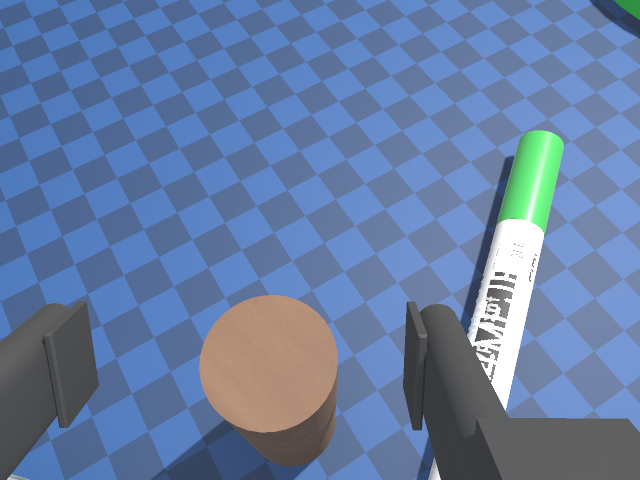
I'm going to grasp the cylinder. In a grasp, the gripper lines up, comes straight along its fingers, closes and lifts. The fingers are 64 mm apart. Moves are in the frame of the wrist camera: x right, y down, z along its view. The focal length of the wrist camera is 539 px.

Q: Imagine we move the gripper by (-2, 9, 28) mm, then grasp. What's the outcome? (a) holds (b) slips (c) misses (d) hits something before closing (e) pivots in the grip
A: a
